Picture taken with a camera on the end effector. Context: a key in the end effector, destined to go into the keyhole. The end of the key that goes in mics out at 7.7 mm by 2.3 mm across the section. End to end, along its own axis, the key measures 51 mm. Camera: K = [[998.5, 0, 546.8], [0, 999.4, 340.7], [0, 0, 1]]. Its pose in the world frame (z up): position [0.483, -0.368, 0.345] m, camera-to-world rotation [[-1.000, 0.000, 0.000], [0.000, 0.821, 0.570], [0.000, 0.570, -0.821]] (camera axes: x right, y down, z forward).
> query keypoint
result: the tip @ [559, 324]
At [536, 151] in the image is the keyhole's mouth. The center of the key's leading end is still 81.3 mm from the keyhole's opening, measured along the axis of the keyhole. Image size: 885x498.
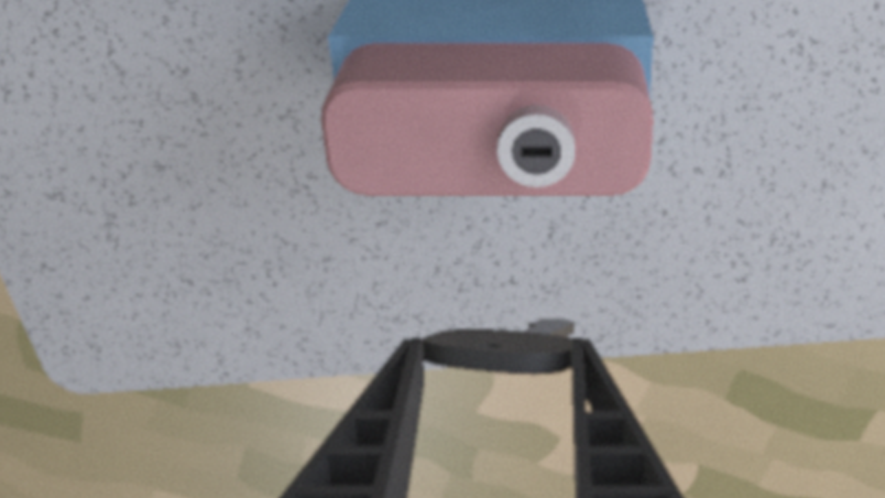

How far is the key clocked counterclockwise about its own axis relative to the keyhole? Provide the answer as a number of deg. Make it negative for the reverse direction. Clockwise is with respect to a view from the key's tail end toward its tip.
0
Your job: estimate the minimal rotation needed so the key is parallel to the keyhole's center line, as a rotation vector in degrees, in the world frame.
[-27, -15, 0]
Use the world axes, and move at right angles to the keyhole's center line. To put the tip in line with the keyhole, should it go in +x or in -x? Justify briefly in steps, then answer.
Move right ≈ -5.4 mm, along [-1.00, 0.00, 0.00]
Move away from the camera ≈ -1.4 mm, along [0.00, 1.00, 0.00]
x: -5.4 × -1.0 + -1.4 × 0.0 = 5.4 mm
Answer: +x
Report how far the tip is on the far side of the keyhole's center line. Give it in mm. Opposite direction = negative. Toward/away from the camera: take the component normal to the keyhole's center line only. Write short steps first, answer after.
Tip at [559, 324], keyhole at [536, 151]
Gap along the axis ≈ 81.3 mm
Pushed straight in, it lands at [556, 156]
Its miss has a component of 4.7 px away from the camera
Scale that way ≈ 3.45 px/mm
Offset = 4.7 / 3.45 = 1.4 mm
Answer: +1.4
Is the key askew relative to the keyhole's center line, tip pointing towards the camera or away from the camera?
Away
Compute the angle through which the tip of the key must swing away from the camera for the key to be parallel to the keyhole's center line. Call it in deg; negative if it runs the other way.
-27
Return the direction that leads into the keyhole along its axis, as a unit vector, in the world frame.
[0.00, 0.00, -1.00]
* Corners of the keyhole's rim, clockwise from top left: [520, 146], [552, 146], [552, 157], [520, 157]
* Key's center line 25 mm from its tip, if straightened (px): [560, 400]
